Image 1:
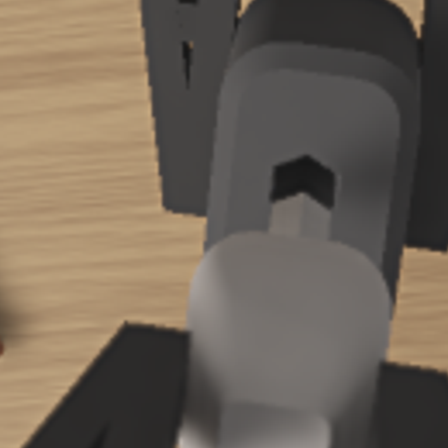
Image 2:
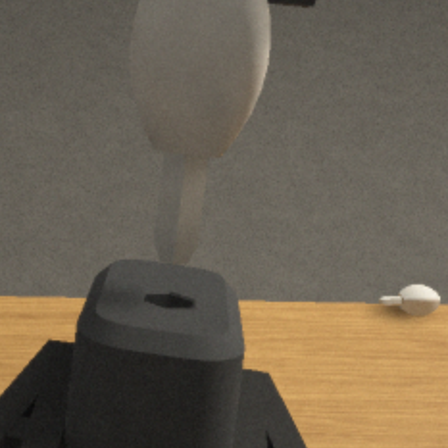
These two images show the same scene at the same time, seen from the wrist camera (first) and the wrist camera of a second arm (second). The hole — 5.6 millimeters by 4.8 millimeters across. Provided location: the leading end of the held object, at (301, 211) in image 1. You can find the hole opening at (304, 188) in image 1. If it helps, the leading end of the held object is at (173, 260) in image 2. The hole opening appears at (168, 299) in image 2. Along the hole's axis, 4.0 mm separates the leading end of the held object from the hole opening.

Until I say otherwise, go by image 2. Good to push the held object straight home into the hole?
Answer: Yes. It's lined up and straight, so push it straight in.
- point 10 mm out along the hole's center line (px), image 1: (296, 248)
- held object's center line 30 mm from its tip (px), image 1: (273, 439)
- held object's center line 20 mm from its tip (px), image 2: (197, 59)
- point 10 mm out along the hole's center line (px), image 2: (180, 201)
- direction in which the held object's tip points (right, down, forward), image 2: [-0.11, 0.99, 0.09]
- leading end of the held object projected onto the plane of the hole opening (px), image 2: (168, 299)
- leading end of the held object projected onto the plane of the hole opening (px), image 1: (304, 188)
